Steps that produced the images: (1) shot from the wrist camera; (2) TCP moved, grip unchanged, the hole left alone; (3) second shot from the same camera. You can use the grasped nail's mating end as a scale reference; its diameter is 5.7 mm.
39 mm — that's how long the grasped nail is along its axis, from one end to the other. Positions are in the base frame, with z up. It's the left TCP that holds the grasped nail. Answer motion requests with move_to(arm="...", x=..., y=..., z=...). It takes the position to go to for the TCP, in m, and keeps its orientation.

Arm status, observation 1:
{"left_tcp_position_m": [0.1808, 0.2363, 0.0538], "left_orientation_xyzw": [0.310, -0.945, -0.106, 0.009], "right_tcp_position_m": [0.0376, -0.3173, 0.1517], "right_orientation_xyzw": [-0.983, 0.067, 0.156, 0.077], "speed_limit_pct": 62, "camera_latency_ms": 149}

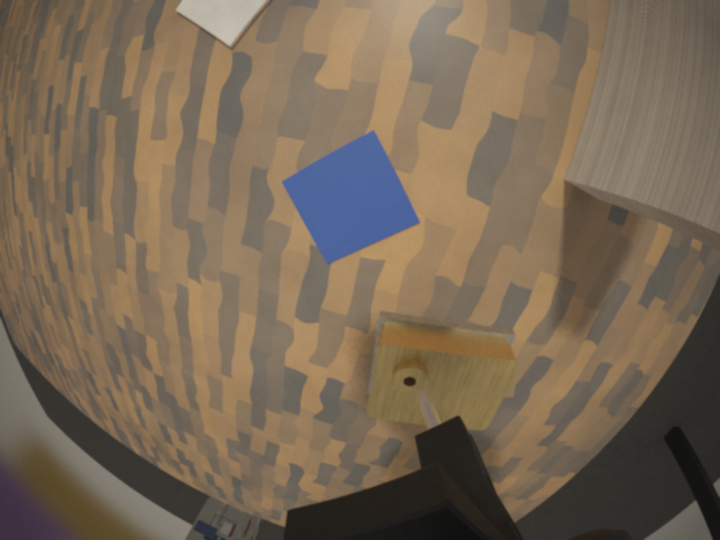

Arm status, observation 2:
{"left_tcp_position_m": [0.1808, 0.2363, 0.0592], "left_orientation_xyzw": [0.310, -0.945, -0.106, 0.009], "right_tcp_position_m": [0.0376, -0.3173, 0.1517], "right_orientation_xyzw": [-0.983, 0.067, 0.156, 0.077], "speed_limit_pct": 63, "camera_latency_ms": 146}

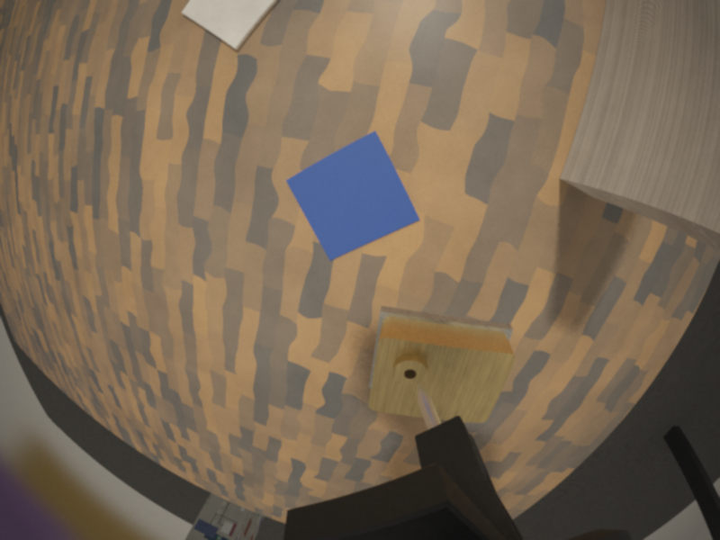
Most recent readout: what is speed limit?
63%

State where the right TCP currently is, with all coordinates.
[0.0376, -0.3173, 0.1517]

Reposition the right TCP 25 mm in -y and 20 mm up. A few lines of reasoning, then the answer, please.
Now at [0.0376, -0.3173, 0.1517]
Move by [0.0000, -0.0250, 0.0200]
x: 0.0376 + 0.0000 = 0.0376
y: -0.3173 - 0.0250 = -0.3423
z: 0.1517 + 0.0200 = 0.1717
So: move_to(arm="right", x=0.0376, y=-0.3423, z=0.1717)

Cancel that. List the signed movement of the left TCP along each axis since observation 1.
[0.0000, 0.0000, 0.0054]

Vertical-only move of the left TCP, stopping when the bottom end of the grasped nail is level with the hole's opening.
move_to(arm="left", x=0.1808, y=0.2363, z=0.0493)
